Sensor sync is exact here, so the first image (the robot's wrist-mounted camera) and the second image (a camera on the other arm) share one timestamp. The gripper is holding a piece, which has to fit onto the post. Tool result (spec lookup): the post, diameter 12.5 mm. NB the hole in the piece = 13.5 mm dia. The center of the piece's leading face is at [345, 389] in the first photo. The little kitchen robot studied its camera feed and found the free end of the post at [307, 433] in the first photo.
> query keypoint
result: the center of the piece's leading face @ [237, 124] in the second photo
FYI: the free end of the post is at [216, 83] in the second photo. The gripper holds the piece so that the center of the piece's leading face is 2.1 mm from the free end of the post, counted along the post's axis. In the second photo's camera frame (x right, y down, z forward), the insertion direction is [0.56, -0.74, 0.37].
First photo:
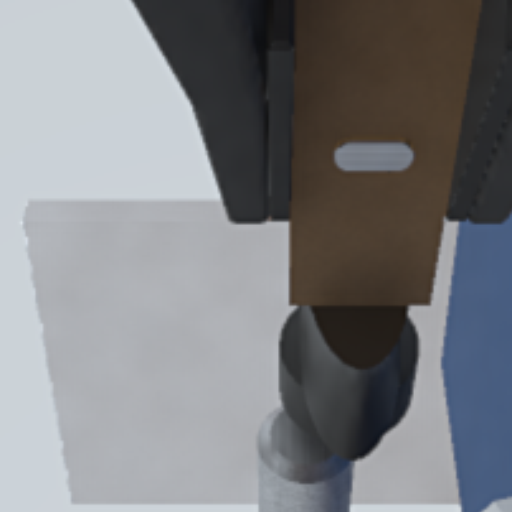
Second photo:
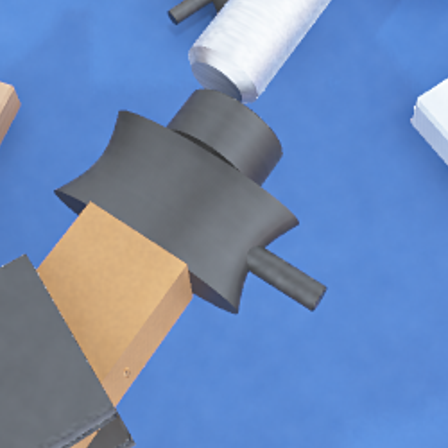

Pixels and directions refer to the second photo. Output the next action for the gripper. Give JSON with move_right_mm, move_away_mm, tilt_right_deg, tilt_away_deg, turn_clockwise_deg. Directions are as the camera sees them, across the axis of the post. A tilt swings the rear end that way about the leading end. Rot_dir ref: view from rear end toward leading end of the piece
{"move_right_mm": -6.3, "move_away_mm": -3.0, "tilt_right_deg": 0, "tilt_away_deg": 0, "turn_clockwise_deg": 0}

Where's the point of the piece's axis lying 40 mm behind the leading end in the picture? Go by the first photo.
[368, 117]

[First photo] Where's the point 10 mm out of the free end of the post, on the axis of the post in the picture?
[309, 381]

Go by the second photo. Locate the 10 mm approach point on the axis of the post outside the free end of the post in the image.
[177, 133]

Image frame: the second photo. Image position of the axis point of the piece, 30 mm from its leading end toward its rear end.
[117, 284]

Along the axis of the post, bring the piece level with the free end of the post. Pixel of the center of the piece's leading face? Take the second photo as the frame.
[245, 114]

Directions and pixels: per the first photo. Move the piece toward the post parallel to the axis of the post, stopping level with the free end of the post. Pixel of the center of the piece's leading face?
[344, 399]

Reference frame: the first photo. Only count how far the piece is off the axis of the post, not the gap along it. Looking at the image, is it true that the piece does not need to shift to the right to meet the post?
Yes

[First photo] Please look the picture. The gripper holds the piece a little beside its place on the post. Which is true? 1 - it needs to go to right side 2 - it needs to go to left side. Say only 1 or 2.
2

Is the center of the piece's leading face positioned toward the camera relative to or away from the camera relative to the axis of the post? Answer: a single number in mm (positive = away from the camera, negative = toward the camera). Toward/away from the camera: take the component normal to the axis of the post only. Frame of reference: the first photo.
5.3

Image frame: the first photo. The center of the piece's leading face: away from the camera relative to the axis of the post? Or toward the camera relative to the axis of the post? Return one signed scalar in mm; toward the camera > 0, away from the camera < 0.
-5.3
